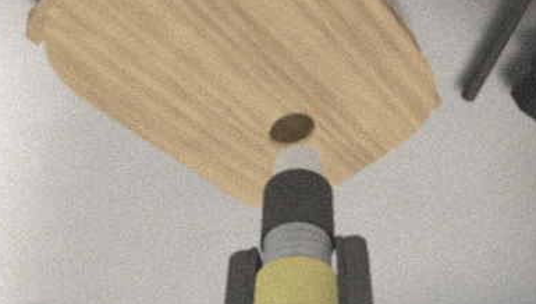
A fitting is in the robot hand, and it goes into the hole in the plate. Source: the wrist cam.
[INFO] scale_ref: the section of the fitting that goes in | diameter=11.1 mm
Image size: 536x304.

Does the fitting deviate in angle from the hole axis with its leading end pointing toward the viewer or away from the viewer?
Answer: Away

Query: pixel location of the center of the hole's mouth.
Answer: (293, 132)

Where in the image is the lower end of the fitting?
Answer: (298, 162)

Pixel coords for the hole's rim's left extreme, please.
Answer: (270, 139)

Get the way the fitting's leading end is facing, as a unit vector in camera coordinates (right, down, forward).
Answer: [0.04, -0.73, 0.68]

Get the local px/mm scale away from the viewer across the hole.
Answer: 2.8

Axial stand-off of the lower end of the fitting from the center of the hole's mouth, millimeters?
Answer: 12.5 mm

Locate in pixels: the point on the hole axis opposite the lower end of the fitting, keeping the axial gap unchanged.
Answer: (302, 167)

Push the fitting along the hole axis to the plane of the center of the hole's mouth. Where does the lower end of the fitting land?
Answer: (288, 126)

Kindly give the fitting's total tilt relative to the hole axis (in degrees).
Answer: 13 degrees
